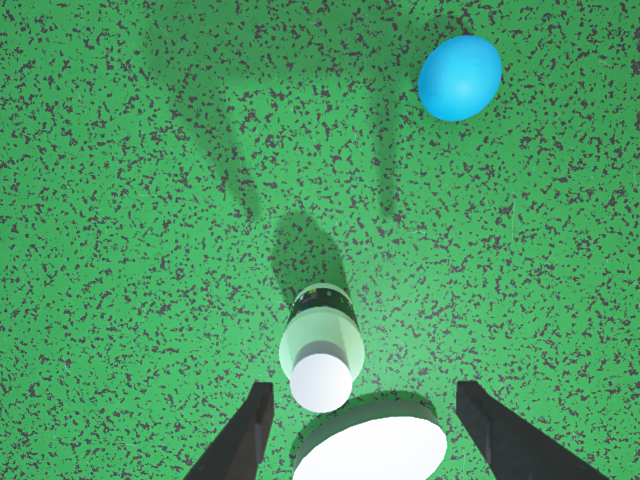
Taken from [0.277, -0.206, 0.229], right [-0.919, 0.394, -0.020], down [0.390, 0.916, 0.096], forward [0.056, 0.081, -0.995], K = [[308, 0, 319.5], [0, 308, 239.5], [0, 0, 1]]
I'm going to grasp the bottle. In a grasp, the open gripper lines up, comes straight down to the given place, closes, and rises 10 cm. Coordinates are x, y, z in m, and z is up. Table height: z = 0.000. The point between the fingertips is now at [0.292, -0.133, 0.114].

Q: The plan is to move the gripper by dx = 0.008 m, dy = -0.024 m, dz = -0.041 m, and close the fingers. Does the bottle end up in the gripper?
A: No.

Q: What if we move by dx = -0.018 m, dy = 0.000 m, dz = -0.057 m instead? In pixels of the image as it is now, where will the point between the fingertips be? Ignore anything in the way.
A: [380, 326]

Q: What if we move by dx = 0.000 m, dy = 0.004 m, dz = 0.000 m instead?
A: [367, 406]

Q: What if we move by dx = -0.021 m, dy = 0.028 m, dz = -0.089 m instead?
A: [393, 344]
